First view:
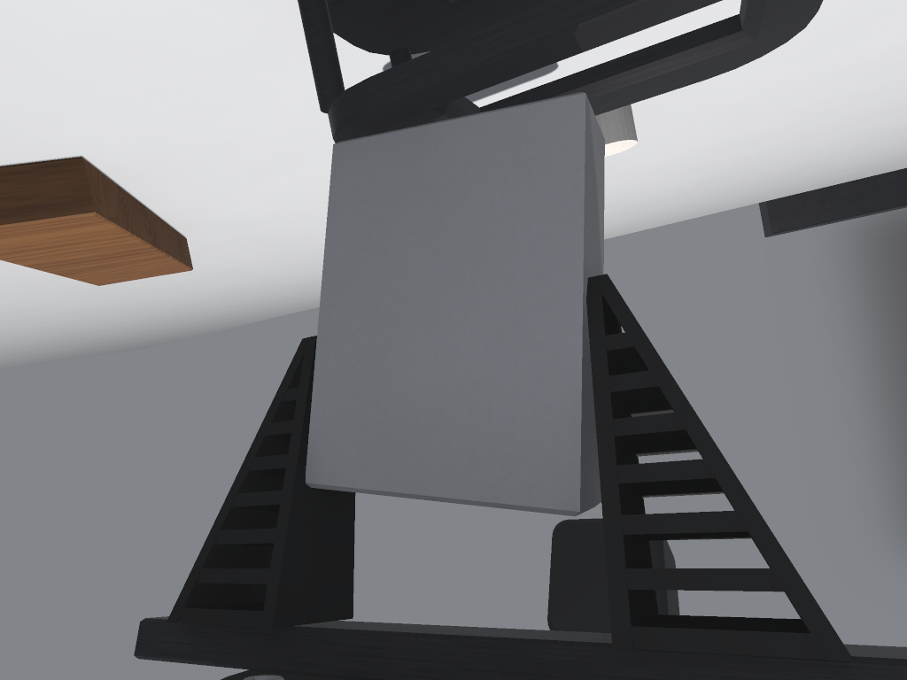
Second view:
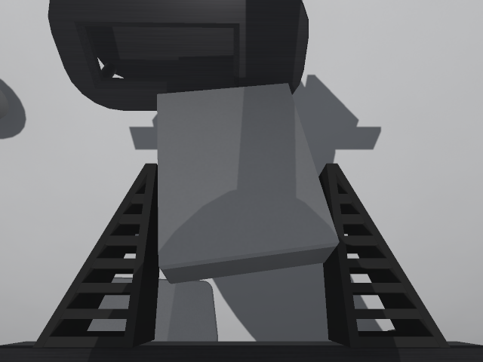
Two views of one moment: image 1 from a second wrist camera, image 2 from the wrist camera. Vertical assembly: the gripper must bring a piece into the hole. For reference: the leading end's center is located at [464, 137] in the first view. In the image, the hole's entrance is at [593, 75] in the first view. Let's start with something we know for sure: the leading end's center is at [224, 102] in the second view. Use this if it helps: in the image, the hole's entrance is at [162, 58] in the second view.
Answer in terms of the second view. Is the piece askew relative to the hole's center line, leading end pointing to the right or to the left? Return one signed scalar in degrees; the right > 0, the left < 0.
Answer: -13

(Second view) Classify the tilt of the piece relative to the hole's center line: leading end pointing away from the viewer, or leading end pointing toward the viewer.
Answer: toward

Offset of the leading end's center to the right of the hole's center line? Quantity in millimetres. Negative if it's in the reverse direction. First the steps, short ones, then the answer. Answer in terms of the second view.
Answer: Leading end at [224, 102], hole at [162, 58]
Gap along the axis ≈ 6.9 mm
Pushed straight in, it lands at [224, 93]
Its miss has a component of 68.9 px to the right
Scale that way ≈ 2.92 px/mm
Offset = 68.9 / 2.92 = 23.6 mm
=> 23.6

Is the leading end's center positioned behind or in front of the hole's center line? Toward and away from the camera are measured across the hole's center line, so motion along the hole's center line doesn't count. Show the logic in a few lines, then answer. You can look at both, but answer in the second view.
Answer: The second view: leading end at [224, 102], hole at [162, 58]
The first view: leading end at [464, 137], hole at [593, 75]
Let g be the gap along the axis, d the offset away from the second view's camera, and s the offset to the right in the second view
s ≈ 23.6 mm
In the second view it looks 2.9 mm out along the axis: 0.42 g + 0.88 d - 0.21 s = 2.9
In the first view it looks 3.2 mm out along the axis: 0.95 g - 0.32 d - 0.07 s = 3.2
Solving: g = 7.0 mm, d = 5.6 mm
=> behind

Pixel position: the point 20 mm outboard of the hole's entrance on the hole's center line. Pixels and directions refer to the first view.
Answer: [615, 190]

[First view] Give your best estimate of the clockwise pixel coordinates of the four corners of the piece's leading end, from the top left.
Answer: [339, 141], [581, 91], [599, 133], [378, 171]

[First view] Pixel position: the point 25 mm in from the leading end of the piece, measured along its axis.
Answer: [458, 283]

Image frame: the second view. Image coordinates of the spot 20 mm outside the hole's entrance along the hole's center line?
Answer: [150, 85]

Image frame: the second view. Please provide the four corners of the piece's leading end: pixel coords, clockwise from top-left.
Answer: [159, 94], [285, 83], [280, 110], [166, 120]

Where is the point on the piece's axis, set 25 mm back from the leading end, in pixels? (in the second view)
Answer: [233, 160]

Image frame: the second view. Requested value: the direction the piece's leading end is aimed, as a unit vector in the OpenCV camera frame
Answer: [-0.14, -0.84, 0.53]

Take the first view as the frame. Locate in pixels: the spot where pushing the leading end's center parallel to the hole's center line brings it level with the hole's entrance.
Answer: [456, 96]

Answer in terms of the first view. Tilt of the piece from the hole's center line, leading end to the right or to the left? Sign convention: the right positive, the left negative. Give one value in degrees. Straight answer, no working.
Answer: 11

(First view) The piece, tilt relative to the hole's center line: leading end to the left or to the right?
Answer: right
